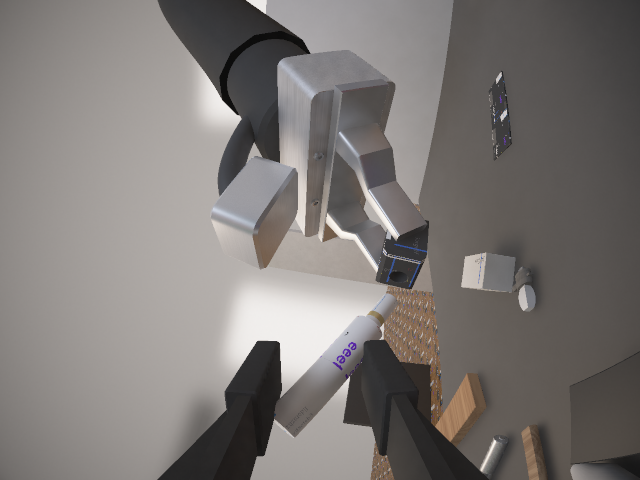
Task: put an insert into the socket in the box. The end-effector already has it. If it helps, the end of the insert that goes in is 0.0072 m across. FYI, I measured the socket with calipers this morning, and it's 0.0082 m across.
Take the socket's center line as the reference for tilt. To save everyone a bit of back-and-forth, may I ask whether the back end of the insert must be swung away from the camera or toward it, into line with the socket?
Away

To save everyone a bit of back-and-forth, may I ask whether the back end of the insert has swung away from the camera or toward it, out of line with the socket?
Toward

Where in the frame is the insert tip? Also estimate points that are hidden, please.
x=390, y=299

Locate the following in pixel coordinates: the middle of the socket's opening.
x=398, y=277

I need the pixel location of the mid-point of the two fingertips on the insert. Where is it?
x=321, y=367

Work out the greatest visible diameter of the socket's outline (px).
19

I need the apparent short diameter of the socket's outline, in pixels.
11

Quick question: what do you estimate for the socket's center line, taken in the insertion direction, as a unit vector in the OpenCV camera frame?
[0.28, -0.74, 0.62]

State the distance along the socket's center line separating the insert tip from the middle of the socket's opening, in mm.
12

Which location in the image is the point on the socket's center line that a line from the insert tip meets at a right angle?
x=394, y=300

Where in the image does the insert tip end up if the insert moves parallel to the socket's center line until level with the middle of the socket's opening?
x=394, y=277
